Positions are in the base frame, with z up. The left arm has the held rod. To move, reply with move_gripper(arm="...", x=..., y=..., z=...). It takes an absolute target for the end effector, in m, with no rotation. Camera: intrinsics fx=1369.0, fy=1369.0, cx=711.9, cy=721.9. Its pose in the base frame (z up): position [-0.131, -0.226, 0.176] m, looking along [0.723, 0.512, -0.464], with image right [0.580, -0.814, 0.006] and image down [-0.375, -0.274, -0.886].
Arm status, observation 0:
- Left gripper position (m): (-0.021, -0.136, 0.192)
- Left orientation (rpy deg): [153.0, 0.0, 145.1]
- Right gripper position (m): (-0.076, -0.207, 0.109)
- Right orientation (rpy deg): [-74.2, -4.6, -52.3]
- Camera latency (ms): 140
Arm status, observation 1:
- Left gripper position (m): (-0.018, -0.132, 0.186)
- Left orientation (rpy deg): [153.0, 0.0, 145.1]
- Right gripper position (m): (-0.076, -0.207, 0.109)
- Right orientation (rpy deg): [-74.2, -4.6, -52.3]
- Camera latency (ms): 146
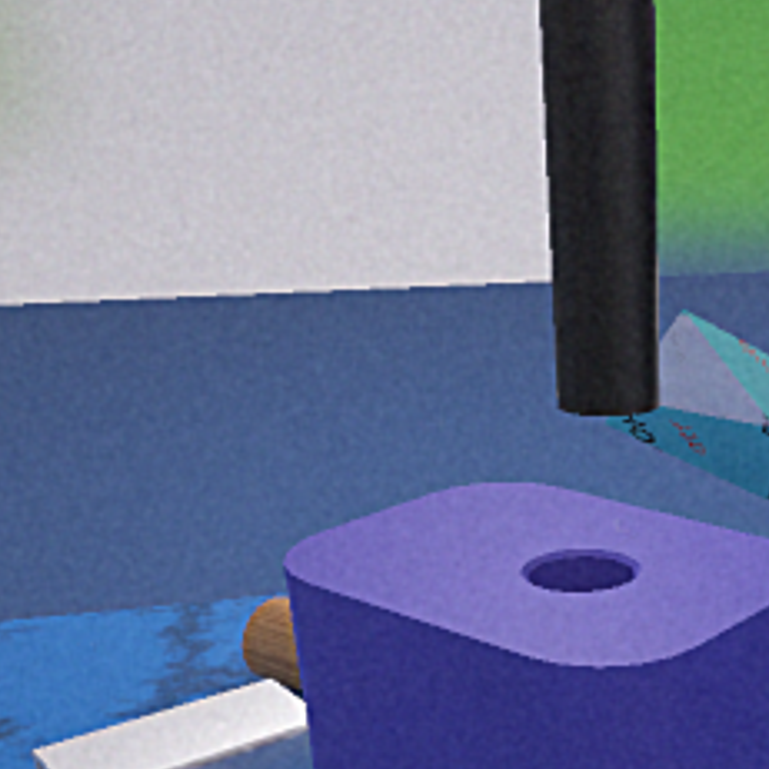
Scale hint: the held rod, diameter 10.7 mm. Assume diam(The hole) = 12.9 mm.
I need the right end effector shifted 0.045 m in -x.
move_gripper(arm="right", x=-0.121, y=-0.207, z=0.109)
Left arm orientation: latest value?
[153.0, 0.0, 145.1]
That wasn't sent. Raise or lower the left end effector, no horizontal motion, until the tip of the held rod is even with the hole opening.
move_gripper(arm="left", x=-0.018, y=-0.132, z=0.163)
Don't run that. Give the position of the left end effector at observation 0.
(-0.021, -0.136, 0.192)
